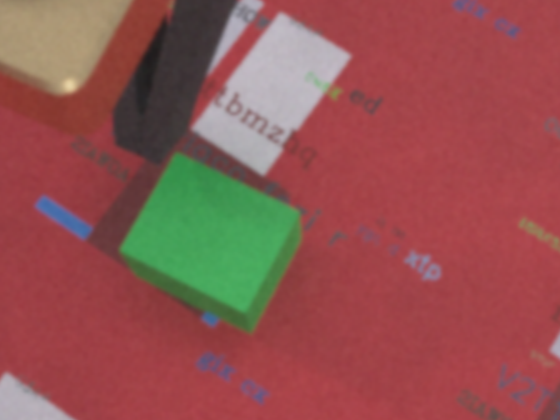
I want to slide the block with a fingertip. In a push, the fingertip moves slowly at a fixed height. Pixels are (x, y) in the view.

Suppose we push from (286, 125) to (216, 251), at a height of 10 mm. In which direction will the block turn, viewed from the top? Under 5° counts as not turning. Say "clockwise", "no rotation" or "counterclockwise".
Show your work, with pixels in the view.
In the view, it goes mostly down.
The center of mass is at (214, 245). Projected to the push's height, it's at (216, 250).
The push's line passes through the center of mass.
Pushing down, through the center of mass, slides it with almost no turn.
Answer: no rotation
